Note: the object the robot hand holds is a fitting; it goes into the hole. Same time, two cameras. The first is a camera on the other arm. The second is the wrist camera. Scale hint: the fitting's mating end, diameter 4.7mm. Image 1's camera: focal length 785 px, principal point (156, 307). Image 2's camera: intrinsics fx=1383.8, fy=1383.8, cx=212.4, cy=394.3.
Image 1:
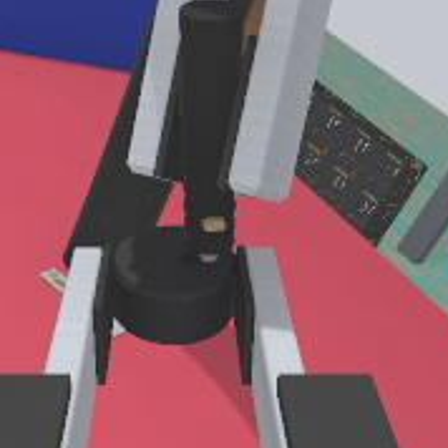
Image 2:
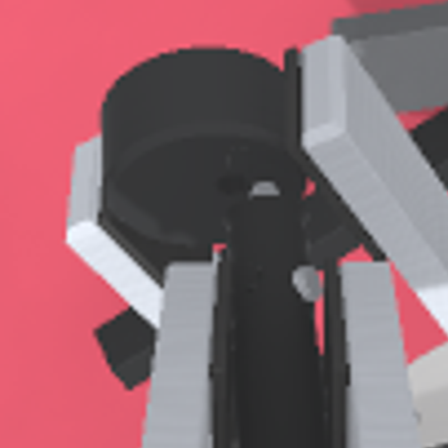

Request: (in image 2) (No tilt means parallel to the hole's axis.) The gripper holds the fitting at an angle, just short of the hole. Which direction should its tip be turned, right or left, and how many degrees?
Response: Left, 2 degrees
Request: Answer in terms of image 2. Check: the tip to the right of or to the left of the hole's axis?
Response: Right
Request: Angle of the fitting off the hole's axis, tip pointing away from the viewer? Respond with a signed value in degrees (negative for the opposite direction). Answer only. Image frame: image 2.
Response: -1
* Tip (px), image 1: (209, 258)
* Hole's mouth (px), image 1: (191, 258)
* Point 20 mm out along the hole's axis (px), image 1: (193, 191)
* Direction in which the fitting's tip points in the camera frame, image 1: [0.03, 0.78, 0.63]
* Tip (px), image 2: (263, 188)
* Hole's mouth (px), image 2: (232, 184)
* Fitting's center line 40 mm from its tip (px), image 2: (280, 415)
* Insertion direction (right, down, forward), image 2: [-0.08, -0.89, 0.45]
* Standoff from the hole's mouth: 2 mm
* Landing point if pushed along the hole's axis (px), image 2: (262, 180)
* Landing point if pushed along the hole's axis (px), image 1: (208, 263)
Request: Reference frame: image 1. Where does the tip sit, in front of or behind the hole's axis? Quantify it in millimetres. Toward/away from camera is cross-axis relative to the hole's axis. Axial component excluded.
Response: In front, 2 mm
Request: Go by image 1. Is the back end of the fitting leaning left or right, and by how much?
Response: Left, 2°
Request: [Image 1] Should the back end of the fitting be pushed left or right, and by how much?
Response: Right, 2°
